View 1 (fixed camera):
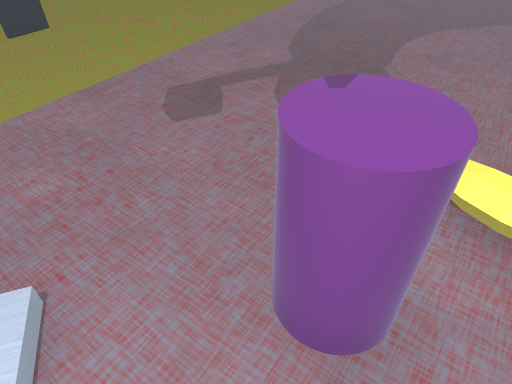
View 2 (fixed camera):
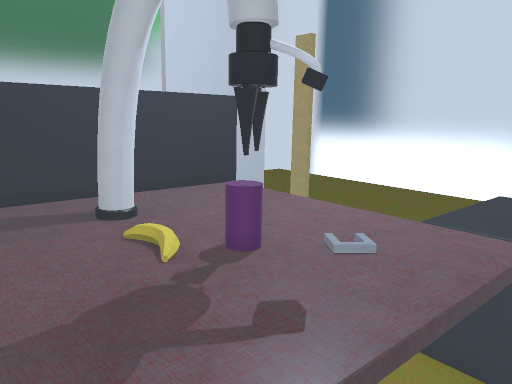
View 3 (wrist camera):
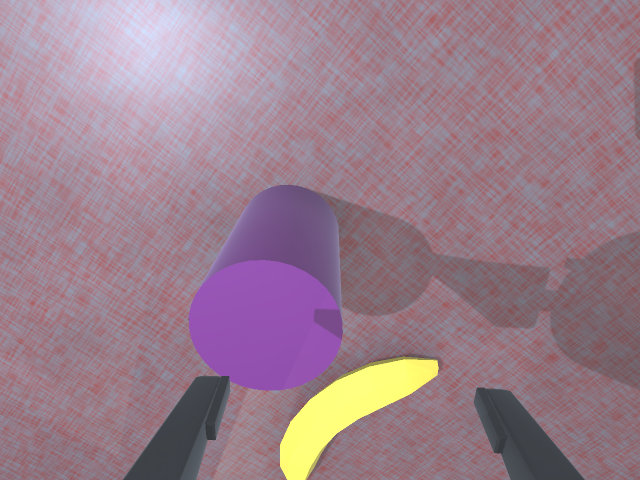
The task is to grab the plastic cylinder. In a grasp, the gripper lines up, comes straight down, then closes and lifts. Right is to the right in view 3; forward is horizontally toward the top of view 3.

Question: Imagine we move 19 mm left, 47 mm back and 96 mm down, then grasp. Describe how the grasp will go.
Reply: A finger hits the plastic cylinder on the way in.

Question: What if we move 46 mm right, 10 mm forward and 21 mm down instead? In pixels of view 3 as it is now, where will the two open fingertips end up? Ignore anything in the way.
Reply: (385, 315) and (605, 325)

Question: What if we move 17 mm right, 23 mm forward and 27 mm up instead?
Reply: (275, 387) and (611, 402)
